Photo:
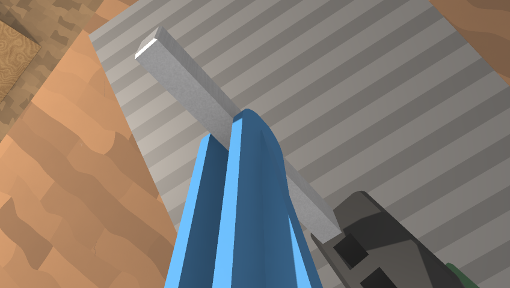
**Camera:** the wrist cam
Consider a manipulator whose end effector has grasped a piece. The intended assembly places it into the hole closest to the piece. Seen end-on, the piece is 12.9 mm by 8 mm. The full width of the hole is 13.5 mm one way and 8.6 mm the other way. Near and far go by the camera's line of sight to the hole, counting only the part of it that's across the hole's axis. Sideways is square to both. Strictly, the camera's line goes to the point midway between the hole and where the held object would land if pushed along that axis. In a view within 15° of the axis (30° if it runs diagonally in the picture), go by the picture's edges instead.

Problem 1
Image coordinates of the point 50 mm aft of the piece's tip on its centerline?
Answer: (243, 139)
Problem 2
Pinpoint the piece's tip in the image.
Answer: (328, 226)
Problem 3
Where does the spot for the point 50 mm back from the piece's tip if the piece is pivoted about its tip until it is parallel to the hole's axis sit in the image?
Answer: (246, 136)
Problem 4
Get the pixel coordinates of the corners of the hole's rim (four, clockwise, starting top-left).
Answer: (333, 247), (350, 232), (368, 254), (350, 270)
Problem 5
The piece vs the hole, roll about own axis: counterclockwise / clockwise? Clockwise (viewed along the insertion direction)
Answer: Clockwise
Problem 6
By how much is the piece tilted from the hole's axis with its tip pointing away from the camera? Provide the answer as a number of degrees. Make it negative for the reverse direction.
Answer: 0
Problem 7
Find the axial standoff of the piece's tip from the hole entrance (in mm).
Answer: 9 mm
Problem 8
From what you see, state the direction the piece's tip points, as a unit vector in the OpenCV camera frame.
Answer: [0.62, 0.65, 0.44]
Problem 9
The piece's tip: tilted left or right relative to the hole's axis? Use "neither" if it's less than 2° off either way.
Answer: neither
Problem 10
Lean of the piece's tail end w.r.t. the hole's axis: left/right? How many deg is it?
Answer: Left, 1°
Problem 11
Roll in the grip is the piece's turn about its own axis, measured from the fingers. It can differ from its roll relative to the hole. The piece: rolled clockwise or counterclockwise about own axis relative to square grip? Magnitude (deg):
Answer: Counterclockwise, 6°
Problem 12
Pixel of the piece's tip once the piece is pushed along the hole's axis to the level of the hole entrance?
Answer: (341, 240)
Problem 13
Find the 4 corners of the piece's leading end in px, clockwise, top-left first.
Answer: (317, 220), (332, 211), (340, 233), (324, 242)
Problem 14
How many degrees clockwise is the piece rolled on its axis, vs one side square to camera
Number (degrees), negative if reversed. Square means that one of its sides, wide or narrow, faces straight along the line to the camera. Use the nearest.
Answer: +17
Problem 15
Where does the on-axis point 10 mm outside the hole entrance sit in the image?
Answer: (336, 235)
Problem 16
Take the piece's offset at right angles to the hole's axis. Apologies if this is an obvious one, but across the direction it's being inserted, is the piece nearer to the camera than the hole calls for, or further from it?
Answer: further
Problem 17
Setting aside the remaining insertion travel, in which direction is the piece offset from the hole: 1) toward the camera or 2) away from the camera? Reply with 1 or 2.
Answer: 2
